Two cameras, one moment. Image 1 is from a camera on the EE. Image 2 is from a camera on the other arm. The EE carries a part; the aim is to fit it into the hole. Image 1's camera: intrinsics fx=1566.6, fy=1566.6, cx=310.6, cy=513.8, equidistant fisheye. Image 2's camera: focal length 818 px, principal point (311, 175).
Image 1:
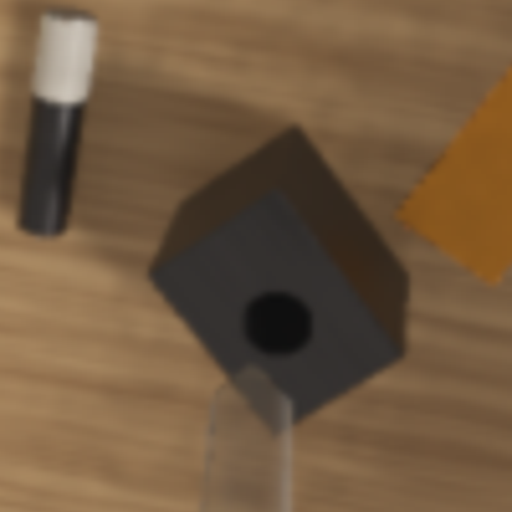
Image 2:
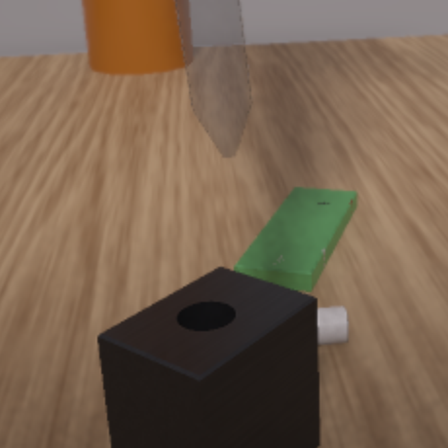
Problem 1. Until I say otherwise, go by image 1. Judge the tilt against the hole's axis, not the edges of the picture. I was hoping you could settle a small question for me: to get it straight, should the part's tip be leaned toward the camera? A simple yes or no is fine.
No

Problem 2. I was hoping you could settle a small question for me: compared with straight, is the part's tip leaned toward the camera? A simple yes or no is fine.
Yes

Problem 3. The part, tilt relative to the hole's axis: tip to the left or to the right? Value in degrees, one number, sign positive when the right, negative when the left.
-5

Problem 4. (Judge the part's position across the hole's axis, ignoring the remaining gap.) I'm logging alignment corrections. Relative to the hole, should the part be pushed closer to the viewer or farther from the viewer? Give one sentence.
It should be pushed farther from the viewer.
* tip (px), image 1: (252, 373)
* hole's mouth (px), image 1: (277, 324)
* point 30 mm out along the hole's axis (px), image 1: (259, 400)
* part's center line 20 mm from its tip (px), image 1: (248, 446)
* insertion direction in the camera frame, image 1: [0.08, -0.51, 0.86]
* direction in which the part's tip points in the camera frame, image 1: [0.00, -0.59, 0.81]
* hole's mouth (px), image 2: (206, 315)
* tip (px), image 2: (229, 154)
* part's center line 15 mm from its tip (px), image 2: (219, 84)
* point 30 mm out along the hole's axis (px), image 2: (196, 183)
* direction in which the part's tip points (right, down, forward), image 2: [0.08, 0.90, 0.43]
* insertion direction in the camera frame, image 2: [0.02, 0.94, 0.34]
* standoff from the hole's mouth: 35.0 mm
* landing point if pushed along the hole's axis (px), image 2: (238, 309)
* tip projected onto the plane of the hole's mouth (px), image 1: (275, 286)

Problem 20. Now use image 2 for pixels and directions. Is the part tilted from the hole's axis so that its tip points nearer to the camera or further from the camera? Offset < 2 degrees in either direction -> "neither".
further

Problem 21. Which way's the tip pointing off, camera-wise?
Away from the camera.
